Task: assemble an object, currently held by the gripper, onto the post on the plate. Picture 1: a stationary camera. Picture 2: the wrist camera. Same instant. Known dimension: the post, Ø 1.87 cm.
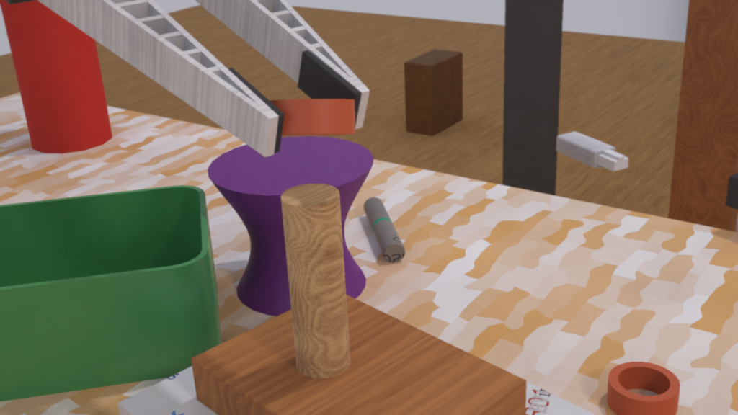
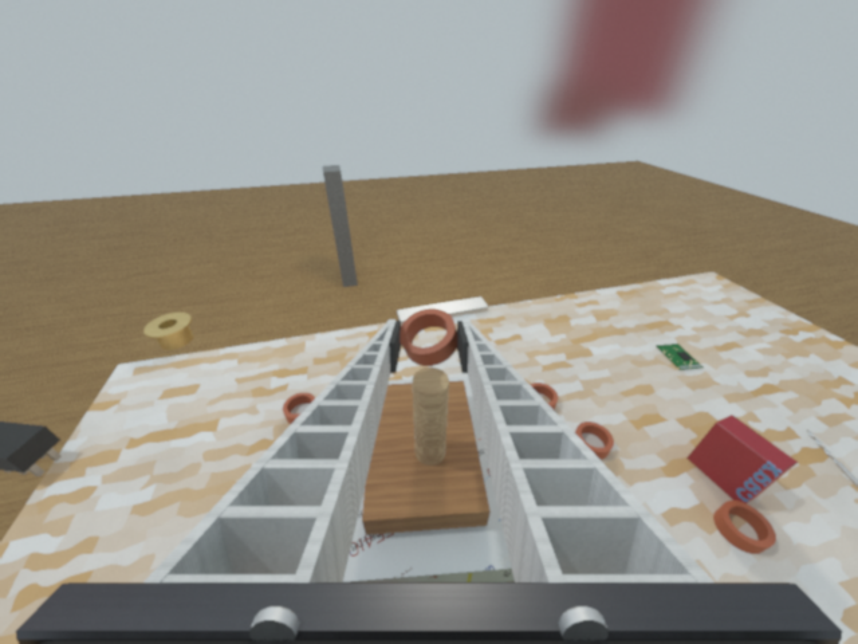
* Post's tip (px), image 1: (310,194)
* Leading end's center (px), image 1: (312,134)
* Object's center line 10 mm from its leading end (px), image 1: (311,101)
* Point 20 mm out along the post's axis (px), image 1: (305,135)
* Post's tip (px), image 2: (430,380)
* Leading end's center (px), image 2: (431,343)
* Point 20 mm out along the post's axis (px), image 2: (430,350)
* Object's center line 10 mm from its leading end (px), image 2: (426,330)
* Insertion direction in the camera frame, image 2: [0.00, 0.80, 0.60]
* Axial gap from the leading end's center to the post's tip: 21.2 mm
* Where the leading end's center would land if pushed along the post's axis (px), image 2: (431,374)
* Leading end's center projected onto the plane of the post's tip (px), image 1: (316,198)

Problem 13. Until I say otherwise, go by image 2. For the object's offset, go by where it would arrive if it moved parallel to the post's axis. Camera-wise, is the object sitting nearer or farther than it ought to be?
farther

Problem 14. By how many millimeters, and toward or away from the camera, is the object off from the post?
4.1 mm away from the camera.

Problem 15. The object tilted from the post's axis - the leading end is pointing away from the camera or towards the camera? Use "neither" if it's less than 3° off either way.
Away

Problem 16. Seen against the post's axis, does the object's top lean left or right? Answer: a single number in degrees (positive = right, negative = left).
-12.9
